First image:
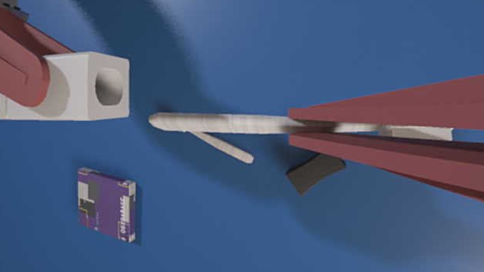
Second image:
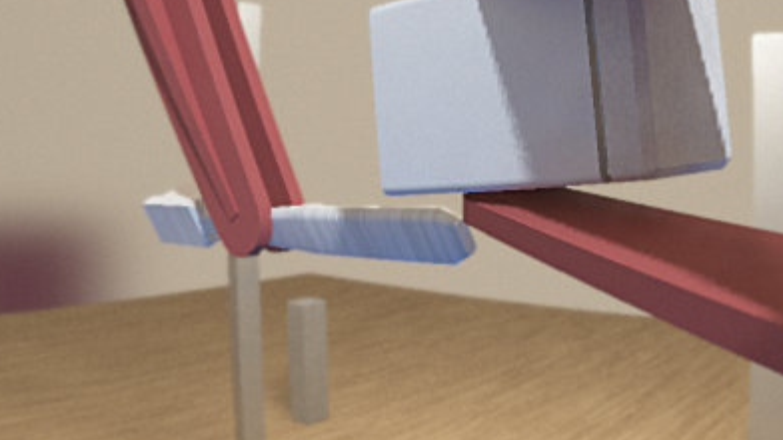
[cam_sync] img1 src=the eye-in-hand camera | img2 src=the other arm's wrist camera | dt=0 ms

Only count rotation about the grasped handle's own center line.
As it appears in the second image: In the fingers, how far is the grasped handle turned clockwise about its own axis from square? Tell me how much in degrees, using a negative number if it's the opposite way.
-24.9
